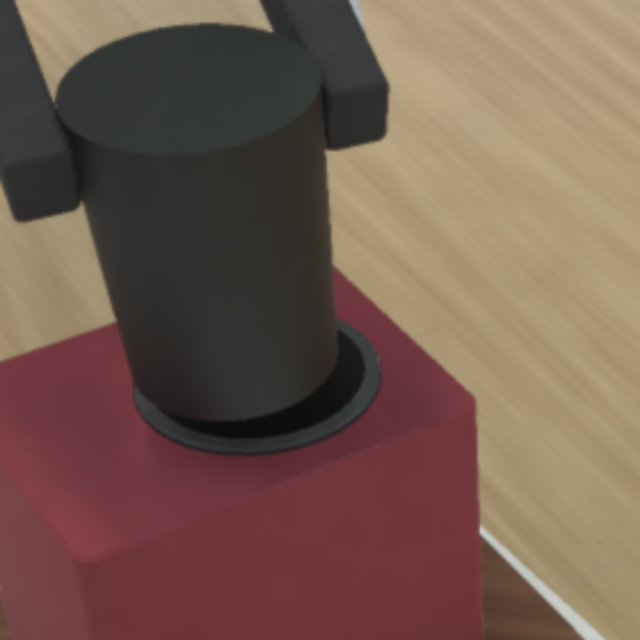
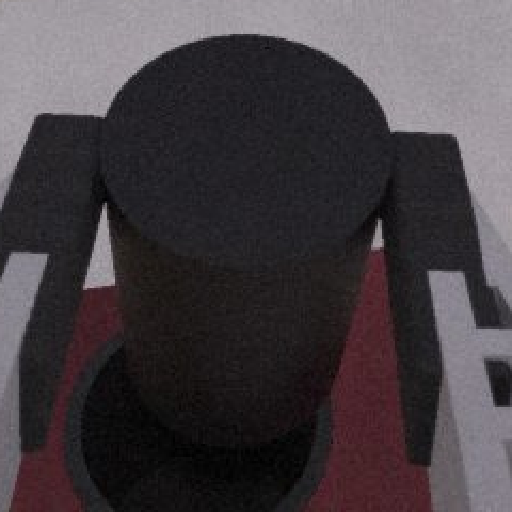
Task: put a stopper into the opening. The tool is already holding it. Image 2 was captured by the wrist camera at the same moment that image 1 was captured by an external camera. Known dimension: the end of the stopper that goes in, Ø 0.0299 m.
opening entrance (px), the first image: (257, 372)
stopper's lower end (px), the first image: (234, 356)
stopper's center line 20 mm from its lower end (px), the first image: (213, 230)
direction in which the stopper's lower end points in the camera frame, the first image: [0.00, 0.73, 0.68]
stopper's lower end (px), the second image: (234, 341)
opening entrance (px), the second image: (199, 418)
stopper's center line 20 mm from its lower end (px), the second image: (240, 251)
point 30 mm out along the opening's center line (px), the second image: (196, 287)
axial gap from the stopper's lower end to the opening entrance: 0.81 cm
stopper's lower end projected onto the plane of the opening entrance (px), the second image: (234, 374)
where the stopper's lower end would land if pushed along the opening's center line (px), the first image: (241, 404)
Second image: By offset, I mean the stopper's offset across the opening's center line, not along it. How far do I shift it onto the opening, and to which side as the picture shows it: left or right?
4.6 mm to the left
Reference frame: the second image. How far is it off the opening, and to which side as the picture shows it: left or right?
4.6 mm to the right
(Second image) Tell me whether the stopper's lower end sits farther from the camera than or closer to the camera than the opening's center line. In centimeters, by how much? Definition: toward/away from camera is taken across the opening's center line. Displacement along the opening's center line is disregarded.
0.58 cm farther
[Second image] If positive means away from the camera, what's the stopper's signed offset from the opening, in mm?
+5.8 mm
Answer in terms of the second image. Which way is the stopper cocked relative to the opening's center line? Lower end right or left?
left
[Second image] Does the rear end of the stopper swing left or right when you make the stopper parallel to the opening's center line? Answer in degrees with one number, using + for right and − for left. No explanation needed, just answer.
-1.7
